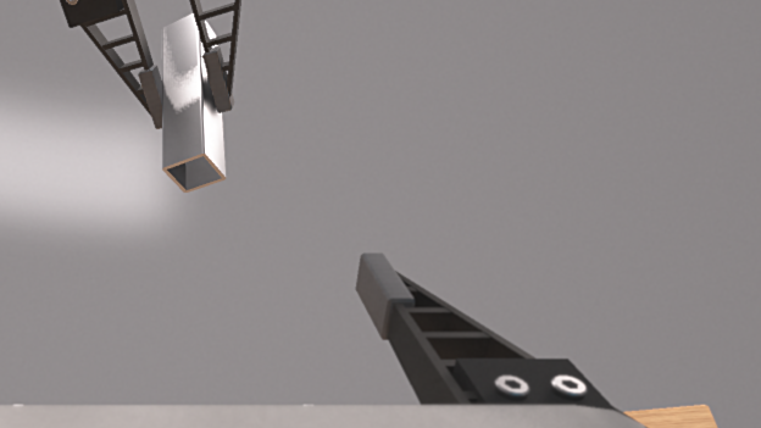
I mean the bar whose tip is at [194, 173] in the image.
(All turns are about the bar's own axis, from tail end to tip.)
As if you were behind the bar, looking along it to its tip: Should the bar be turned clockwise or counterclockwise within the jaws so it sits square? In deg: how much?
counterclockwise, 10°
